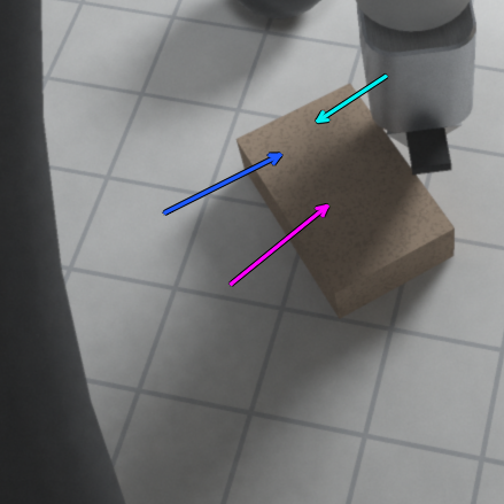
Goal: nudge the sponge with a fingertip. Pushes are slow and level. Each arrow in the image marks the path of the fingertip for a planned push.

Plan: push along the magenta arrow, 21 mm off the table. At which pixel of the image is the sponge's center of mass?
(344, 197)

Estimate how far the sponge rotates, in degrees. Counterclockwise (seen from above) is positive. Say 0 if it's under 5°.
0
